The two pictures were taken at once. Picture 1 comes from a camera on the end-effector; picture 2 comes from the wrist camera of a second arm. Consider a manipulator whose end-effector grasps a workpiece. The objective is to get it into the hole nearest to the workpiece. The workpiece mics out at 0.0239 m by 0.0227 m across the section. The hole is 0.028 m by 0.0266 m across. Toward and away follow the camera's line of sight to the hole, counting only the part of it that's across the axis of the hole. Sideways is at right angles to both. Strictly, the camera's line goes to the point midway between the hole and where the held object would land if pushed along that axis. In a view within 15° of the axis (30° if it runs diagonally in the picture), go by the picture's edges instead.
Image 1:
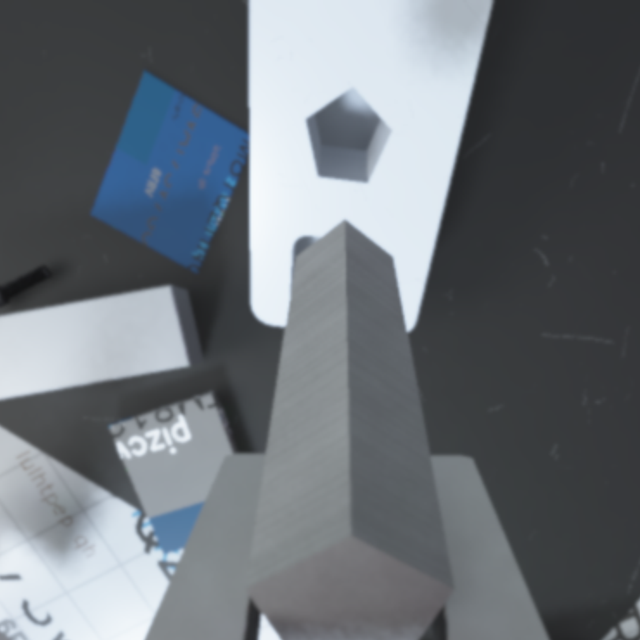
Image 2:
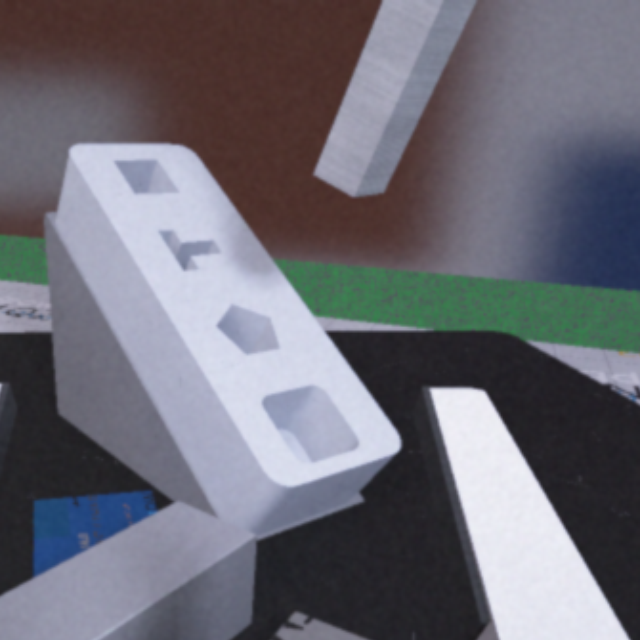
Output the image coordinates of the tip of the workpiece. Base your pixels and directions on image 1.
(344, 272)
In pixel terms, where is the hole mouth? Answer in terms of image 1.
(347, 140)
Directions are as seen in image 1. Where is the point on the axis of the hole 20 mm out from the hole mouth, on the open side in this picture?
(346, 165)
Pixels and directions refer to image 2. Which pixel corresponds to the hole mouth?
(249, 329)
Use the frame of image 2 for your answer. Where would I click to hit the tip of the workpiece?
(346, 177)
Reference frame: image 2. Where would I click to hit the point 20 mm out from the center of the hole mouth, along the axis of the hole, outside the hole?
(269, 293)
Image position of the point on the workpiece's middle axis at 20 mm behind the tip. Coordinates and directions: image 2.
(374, 114)
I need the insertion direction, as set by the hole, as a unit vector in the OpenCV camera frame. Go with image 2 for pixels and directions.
[-0.33, 0.55, 0.77]
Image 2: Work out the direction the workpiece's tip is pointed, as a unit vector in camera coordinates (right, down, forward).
[-0.26, 0.65, 0.71]
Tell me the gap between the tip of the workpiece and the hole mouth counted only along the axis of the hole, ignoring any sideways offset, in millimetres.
74 mm
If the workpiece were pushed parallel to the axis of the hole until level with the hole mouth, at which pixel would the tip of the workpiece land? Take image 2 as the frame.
(256, 338)
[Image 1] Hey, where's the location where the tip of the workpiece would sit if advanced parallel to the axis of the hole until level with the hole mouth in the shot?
(347, 157)
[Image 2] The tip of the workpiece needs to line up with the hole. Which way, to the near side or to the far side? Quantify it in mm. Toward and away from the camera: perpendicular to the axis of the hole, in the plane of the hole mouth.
Far side, 3 mm
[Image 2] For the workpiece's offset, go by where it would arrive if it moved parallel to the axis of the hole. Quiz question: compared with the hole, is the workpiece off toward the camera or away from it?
Toward it
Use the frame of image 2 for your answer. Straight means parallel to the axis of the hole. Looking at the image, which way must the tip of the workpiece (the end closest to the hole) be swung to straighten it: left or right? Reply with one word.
left
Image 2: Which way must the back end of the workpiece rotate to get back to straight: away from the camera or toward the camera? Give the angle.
Toward the camera, 5°
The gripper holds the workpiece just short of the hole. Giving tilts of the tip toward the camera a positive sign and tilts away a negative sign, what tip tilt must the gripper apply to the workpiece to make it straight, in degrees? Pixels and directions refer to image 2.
-5°
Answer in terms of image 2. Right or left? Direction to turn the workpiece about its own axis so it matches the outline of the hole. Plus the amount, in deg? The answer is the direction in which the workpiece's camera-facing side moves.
Left, 7 degrees
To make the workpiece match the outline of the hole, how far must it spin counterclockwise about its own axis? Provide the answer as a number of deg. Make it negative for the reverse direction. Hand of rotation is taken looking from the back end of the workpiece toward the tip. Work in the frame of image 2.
-7
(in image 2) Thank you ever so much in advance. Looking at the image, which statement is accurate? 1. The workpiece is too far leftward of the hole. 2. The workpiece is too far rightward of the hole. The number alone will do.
2
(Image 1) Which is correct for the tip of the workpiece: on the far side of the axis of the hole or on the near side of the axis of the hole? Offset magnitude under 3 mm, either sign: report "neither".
Far side
